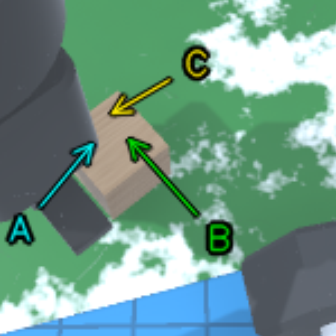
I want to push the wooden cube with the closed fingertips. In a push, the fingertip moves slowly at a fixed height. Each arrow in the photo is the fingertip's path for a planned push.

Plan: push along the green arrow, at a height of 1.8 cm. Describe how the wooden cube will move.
It slides, and turns counterclockwise by about 35° (seen from above).
